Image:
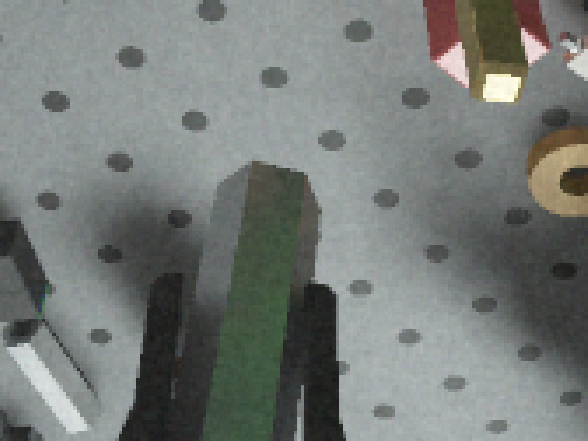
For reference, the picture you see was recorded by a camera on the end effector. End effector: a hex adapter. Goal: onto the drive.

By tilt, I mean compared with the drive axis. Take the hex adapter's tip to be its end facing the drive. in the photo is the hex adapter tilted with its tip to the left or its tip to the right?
right

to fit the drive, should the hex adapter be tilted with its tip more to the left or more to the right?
left

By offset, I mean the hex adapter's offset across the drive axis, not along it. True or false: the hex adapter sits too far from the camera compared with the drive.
True

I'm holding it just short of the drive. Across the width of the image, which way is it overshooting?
To the left.

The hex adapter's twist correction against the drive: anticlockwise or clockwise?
The twist correction is anticlockwise.

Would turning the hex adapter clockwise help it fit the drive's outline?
No.

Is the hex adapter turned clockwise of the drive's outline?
Yes.

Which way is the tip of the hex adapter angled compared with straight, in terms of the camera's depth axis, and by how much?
Toward the camera, 2.3°

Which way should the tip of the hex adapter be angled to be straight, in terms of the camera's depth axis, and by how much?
Away from the camera, 2.3°
